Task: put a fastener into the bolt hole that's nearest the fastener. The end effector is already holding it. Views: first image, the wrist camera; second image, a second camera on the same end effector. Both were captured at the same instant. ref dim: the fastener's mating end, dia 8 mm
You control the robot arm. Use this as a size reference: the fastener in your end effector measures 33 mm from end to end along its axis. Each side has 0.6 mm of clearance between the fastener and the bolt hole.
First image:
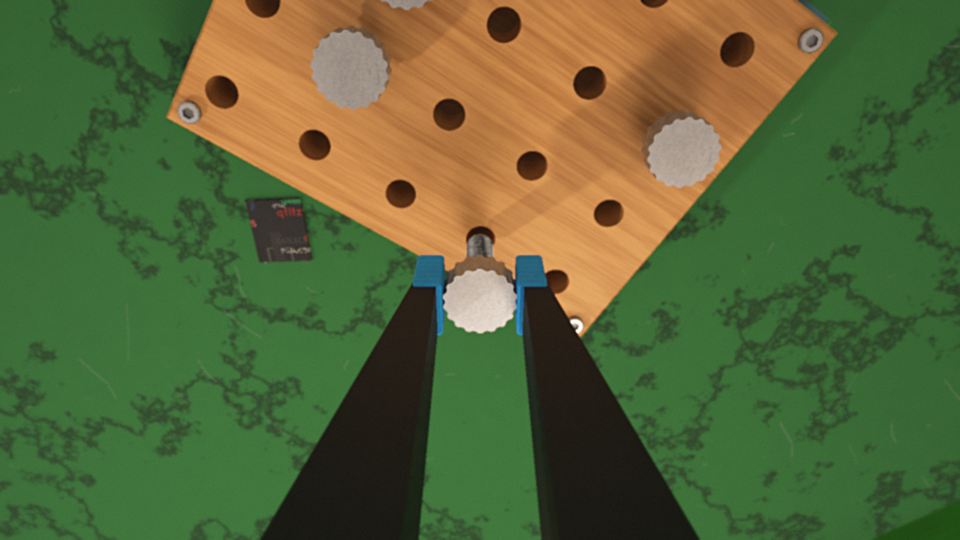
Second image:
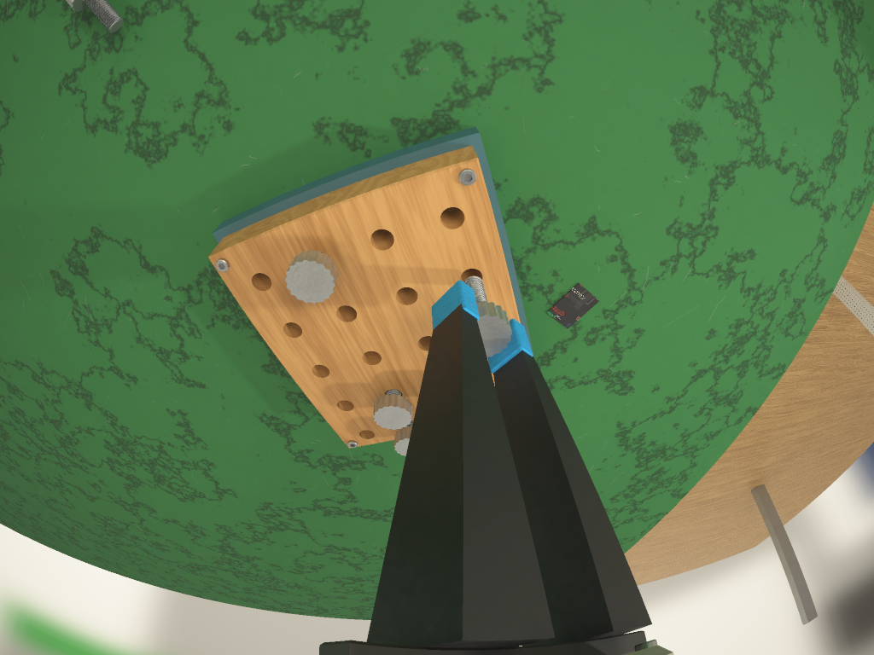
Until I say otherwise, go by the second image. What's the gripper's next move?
It's lined up and straight, so push it straight in.
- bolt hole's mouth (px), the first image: (480, 239)
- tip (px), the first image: (479, 245)
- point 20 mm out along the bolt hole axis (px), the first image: (480, 270)
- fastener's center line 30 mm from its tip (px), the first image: (480, 296)
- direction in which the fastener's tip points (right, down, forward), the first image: [0.00, -0.47, 0.88]
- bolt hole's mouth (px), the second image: (471, 278)
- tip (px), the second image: (473, 283)
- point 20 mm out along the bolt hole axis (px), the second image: (477, 307)
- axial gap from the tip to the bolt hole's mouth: 4 mm
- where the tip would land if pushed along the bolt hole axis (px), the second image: (472, 278)
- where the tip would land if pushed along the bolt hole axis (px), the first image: (479, 239)
